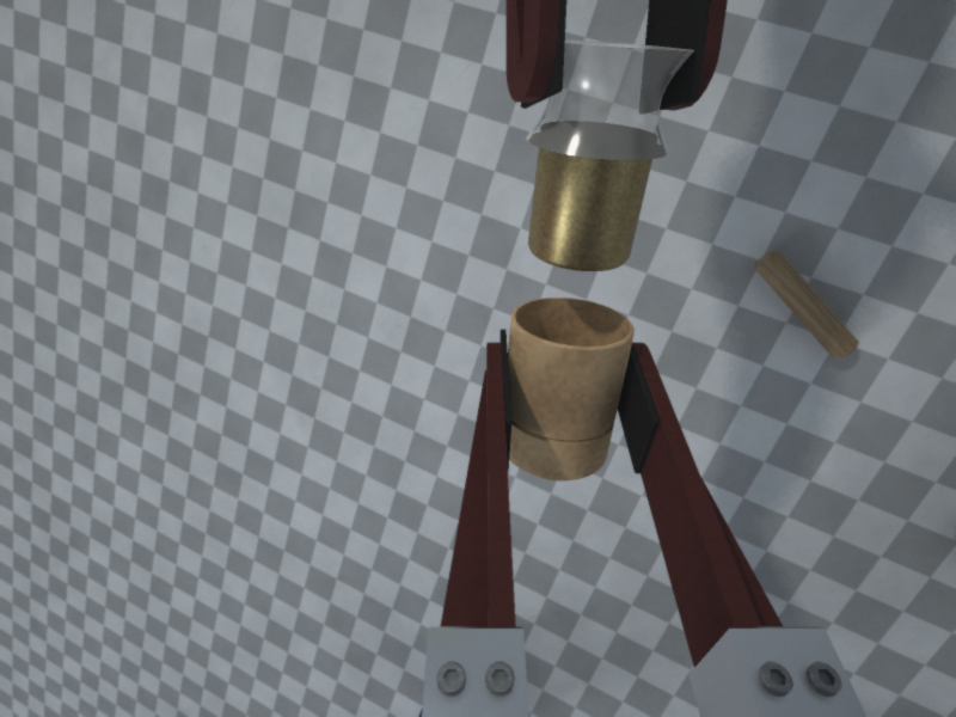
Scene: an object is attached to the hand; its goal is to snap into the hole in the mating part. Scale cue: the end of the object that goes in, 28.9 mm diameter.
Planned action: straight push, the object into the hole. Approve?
No. Swing the object's rear end 5° farther from the camera, pivoting on its tip. Move the object 7 mm closer to the camera. Then slide it straight in.

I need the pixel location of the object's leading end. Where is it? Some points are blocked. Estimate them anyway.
(577, 251)

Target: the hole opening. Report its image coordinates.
(571, 320)

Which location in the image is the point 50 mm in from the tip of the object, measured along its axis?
(613, 46)

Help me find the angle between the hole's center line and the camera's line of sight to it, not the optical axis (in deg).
67°

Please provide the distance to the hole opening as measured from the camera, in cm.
15.0 cm

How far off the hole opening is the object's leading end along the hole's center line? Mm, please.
18 mm

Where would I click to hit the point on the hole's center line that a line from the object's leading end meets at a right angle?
(581, 259)

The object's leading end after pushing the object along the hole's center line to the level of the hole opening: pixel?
(569, 310)
